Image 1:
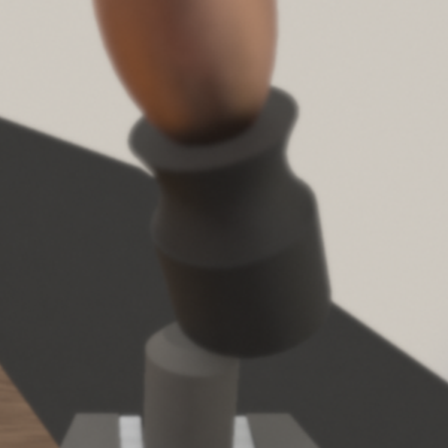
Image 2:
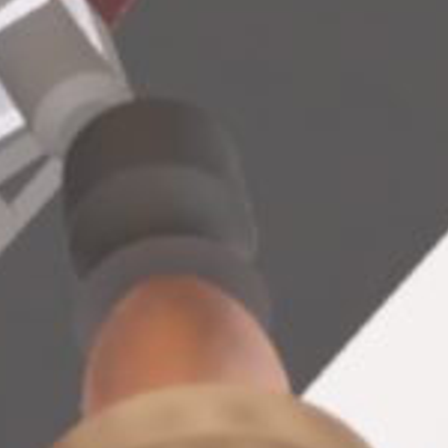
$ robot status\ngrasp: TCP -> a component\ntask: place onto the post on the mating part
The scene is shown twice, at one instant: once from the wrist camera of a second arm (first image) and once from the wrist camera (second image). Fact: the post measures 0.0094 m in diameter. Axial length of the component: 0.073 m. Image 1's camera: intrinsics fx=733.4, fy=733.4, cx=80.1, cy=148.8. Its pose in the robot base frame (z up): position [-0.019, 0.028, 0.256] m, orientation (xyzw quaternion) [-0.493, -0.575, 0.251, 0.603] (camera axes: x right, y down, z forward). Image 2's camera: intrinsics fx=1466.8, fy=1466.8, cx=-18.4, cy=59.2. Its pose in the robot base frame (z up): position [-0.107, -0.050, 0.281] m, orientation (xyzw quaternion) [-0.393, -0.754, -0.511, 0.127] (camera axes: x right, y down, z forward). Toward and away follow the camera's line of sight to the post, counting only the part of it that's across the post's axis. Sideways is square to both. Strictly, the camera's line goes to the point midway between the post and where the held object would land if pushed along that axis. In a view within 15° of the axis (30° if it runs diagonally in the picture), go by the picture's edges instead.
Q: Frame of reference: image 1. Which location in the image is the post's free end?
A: (192, 335)
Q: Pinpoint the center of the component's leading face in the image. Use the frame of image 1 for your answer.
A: (251, 301)
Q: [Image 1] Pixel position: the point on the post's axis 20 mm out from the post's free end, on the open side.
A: (201, 144)
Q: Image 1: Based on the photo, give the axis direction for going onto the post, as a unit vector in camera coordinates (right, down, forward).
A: [0.00, 0.96, 0.27]
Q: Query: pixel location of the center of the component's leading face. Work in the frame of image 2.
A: (149, 173)
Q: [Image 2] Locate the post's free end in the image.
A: (89, 128)
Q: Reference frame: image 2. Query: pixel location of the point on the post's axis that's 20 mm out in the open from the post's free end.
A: (186, 271)
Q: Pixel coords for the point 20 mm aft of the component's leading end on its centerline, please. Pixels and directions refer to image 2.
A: (170, 308)
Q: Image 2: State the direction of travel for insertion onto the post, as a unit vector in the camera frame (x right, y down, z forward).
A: [-0.32, -0.52, 0.79]
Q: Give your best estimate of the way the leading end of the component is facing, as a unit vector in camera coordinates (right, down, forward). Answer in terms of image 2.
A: [0.02, -0.45, 0.89]
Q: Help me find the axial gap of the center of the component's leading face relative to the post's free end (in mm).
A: 2.8
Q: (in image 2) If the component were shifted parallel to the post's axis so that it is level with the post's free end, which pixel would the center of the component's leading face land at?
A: (136, 155)
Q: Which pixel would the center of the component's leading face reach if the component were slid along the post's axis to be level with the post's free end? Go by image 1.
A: (249, 326)
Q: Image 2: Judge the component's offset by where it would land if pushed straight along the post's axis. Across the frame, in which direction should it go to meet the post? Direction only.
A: left
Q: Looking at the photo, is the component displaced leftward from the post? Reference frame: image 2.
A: No
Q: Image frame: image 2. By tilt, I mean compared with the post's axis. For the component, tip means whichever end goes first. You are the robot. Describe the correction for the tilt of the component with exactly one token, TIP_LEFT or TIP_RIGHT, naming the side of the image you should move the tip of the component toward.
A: TIP_LEFT
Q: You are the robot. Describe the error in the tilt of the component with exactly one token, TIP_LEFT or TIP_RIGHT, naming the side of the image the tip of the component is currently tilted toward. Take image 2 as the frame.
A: TIP_RIGHT
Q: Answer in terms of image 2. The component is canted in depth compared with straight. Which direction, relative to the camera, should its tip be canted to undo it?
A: Toward the camera
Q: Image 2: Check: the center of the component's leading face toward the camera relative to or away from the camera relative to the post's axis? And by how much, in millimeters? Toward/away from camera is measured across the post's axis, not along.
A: 6.0 mm away
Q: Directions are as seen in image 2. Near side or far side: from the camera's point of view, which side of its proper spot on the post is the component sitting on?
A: Far side
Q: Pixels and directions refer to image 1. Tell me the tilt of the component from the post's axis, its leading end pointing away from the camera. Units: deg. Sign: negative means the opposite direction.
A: +16
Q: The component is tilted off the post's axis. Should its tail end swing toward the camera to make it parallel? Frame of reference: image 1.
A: no
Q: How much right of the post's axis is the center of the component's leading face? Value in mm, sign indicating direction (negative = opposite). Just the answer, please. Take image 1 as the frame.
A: +5.6
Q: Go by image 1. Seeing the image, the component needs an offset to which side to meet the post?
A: The left
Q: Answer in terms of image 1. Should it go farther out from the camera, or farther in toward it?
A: Farther in toward the camera, 2.9 mm.
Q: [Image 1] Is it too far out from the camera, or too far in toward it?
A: Too far out from the camera, 2.9 mm.
